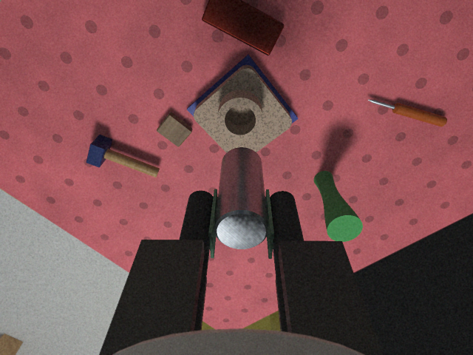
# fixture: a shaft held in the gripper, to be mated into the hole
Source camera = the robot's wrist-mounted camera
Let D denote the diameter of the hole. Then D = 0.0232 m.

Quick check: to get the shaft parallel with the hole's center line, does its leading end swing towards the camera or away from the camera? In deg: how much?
Away, 3 degrees

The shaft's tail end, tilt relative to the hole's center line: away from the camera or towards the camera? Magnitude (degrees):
Away, 3 degrees

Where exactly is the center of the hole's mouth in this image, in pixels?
(240, 120)

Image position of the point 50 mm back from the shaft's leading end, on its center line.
(241, 225)

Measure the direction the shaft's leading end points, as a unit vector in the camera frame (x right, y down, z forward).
[0.02, -0.57, 0.82]

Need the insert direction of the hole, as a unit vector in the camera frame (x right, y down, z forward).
[0.01, -0.53, 0.85]

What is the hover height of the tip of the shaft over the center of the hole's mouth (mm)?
64.8 mm

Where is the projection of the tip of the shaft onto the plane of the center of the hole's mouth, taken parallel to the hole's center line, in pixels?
(241, 121)
